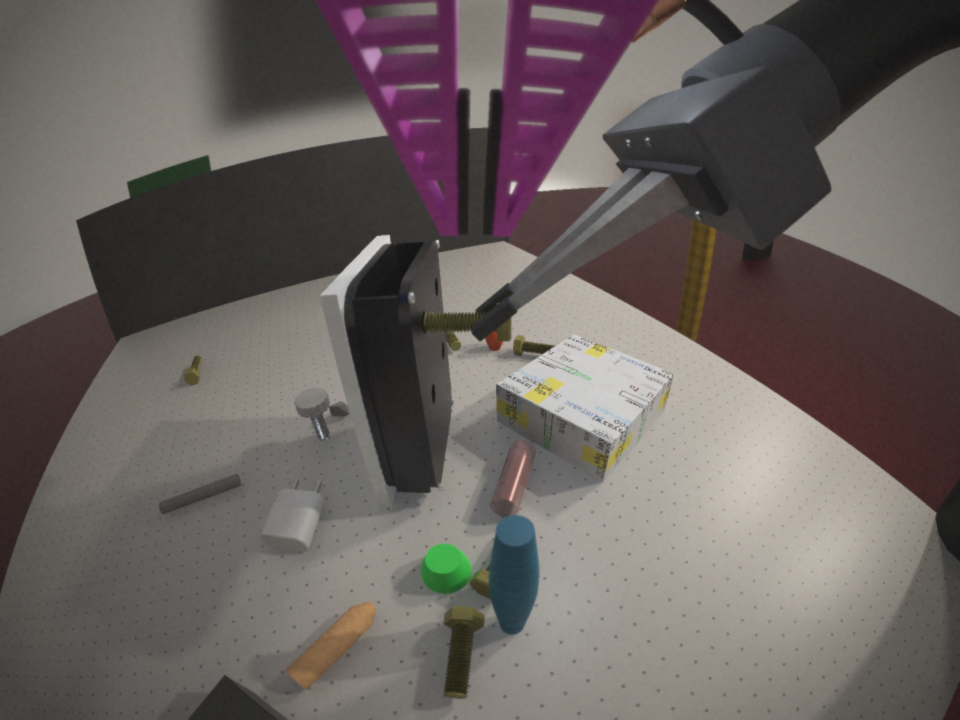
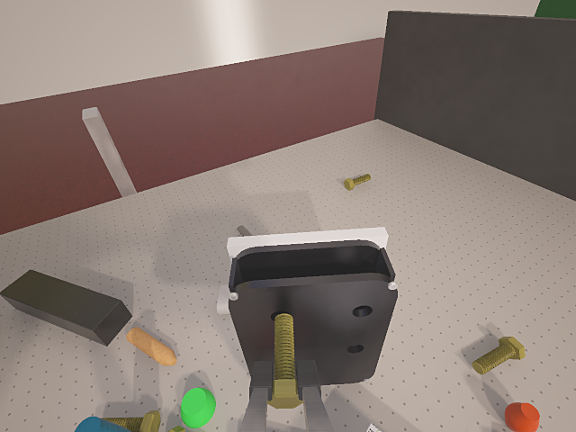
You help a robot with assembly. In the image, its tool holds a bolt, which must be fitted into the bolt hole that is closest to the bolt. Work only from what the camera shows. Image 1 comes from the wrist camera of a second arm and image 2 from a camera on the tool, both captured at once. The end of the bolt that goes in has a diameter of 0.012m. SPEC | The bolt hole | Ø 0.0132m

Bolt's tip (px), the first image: (425, 322)
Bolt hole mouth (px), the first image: (424, 322)
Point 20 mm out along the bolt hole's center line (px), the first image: (459, 321)
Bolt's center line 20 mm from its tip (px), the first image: (460, 322)
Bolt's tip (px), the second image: (283, 318)
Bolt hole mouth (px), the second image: (280, 316)
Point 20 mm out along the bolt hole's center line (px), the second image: (281, 347)
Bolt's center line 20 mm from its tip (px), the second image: (284, 348)
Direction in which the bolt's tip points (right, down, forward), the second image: [-0.02, -0.64, 0.77]
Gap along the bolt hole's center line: 0.3 mm
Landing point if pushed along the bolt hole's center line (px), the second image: (283, 317)
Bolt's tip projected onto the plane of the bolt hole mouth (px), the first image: (425, 322)
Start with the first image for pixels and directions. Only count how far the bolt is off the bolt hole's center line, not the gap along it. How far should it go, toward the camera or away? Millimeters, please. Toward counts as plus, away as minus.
+2.4 mm
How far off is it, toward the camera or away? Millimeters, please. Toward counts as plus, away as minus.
-2.4 mm
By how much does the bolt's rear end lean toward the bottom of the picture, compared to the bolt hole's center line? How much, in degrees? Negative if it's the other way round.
1
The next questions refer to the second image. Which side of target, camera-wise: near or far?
Far.
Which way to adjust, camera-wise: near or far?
Near.
